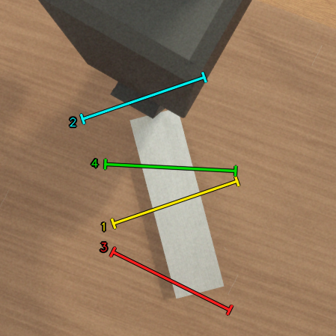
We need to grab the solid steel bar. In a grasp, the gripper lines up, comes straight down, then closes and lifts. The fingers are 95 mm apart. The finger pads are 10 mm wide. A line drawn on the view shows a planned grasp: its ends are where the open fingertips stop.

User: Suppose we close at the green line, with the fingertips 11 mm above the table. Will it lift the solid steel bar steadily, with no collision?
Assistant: No
